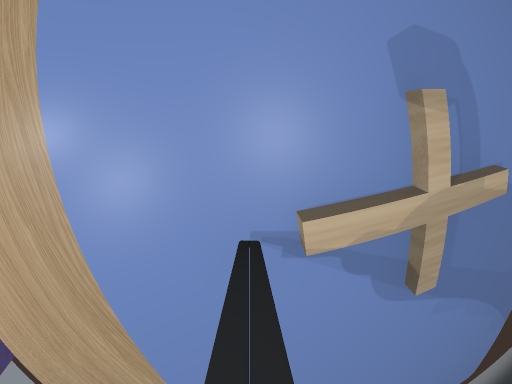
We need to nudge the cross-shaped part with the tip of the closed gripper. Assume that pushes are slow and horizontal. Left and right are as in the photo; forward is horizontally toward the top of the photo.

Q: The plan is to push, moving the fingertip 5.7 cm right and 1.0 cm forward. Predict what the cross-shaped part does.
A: It slides along with almost no turn.

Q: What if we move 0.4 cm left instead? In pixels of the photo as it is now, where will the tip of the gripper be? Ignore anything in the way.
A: (240, 243)

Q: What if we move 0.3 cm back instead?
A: (249, 248)
